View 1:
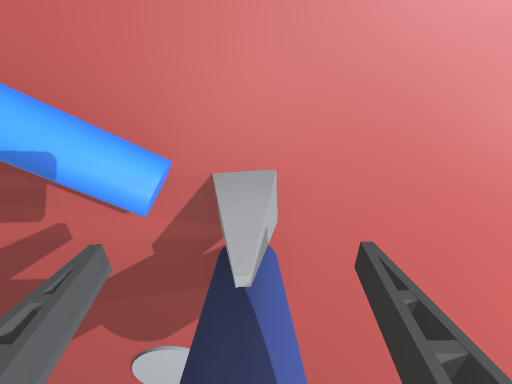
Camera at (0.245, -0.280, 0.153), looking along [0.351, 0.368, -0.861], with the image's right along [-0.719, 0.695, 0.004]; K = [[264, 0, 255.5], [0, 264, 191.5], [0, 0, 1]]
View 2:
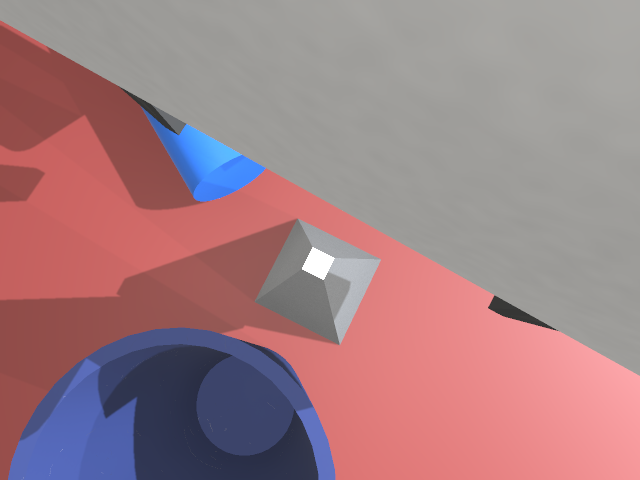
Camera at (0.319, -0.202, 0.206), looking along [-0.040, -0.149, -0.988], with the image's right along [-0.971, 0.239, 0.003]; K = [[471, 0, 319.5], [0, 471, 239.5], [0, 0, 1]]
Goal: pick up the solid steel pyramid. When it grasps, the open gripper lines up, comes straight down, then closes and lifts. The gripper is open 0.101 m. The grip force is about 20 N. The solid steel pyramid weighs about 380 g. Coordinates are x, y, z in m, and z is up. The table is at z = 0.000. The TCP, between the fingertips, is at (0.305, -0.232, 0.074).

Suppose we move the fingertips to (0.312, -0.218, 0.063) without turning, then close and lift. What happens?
It's held firmly, and lifts cleanly.

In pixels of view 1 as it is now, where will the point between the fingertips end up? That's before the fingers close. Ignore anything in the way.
(243, 261)
